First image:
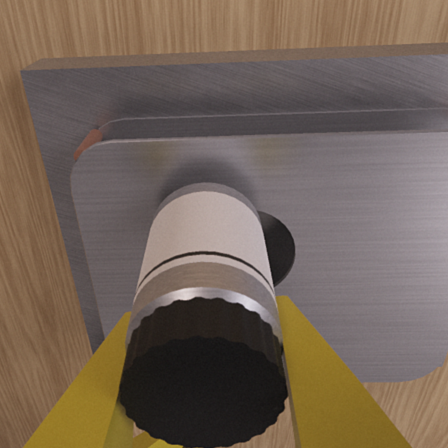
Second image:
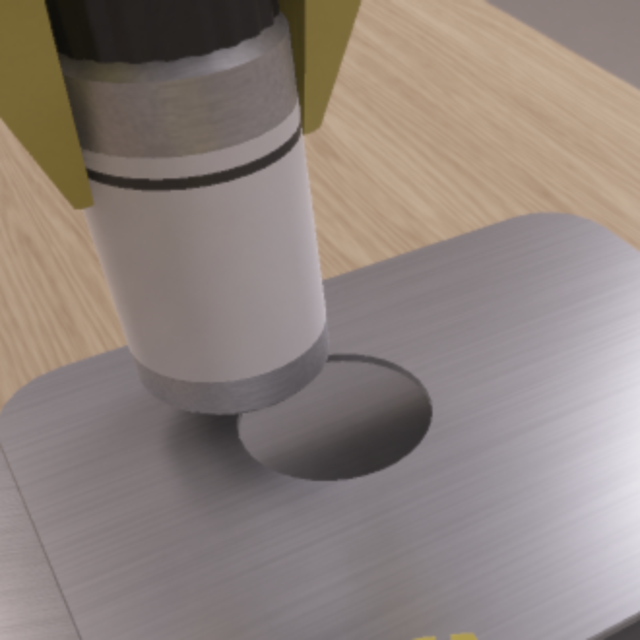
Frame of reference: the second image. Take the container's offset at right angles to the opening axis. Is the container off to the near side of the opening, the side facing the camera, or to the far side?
far
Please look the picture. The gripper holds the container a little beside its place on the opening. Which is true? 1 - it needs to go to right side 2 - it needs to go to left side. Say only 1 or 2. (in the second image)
1
